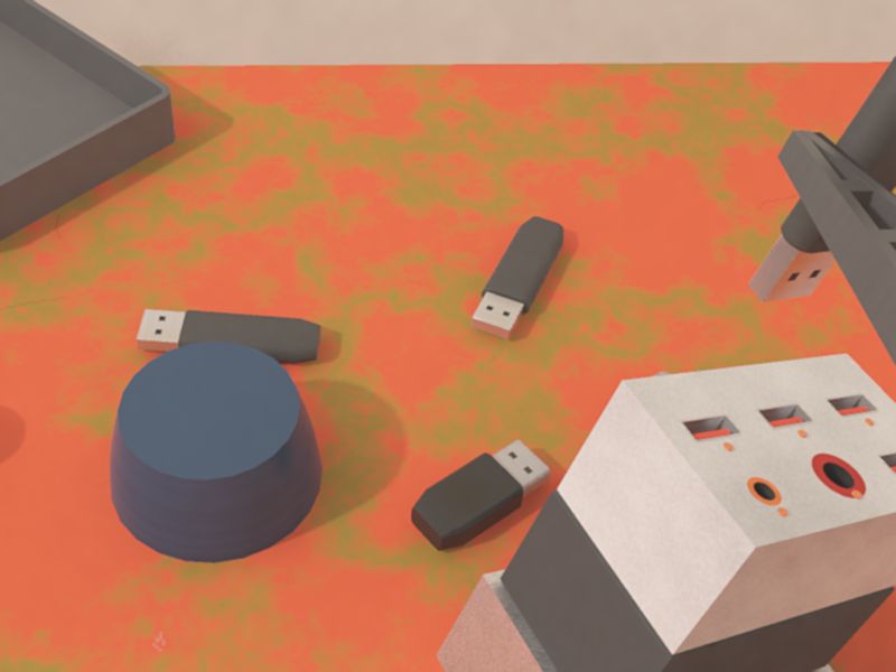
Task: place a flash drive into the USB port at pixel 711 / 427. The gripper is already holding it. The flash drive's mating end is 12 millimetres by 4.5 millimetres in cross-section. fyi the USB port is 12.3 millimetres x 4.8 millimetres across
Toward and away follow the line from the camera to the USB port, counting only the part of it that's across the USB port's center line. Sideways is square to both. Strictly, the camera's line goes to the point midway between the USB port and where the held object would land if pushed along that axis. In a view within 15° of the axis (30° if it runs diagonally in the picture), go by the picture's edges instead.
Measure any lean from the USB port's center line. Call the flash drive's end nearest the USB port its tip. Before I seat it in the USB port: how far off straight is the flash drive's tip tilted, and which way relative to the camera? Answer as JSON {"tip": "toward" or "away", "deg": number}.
{"tip": "away", "deg": 5}

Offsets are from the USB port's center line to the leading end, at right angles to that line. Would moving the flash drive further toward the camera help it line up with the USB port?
No

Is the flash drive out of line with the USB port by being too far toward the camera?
Yes

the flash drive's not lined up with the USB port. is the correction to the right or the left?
to the right

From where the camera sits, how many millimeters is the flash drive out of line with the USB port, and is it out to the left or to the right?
3.6 mm, to the left
